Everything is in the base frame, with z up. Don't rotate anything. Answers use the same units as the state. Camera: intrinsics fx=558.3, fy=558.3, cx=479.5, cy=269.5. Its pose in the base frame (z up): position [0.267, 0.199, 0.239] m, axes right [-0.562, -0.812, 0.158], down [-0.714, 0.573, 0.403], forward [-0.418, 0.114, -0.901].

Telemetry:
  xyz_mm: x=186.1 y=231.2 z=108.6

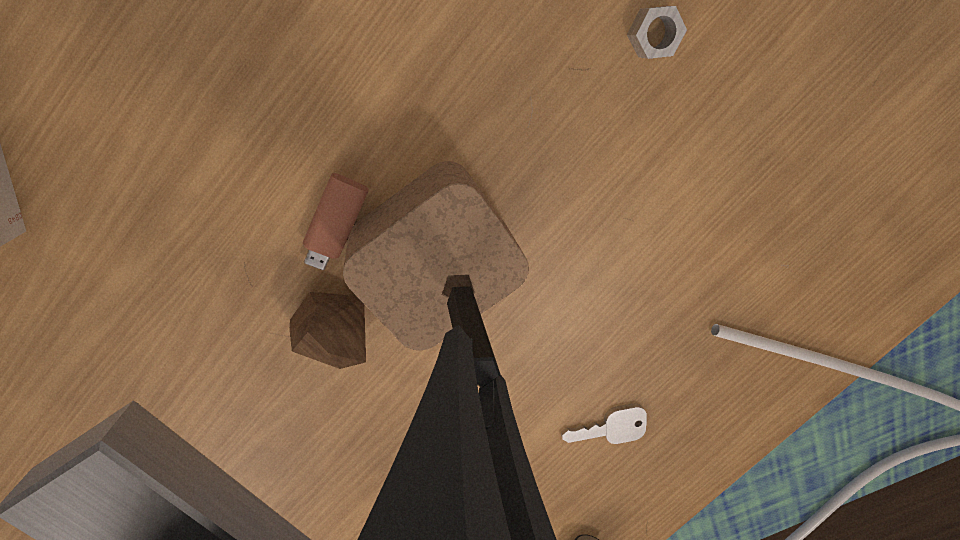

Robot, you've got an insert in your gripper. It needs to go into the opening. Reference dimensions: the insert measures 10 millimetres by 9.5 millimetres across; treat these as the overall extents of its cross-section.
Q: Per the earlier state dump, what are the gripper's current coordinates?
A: x=186.1 y=231.2 z=108.6
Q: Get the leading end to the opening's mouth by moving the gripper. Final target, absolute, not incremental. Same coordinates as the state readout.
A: x=186.2 y=231.3 z=101.6
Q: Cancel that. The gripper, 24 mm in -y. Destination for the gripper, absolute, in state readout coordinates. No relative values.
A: x=186.1 y=207.2 z=108.6
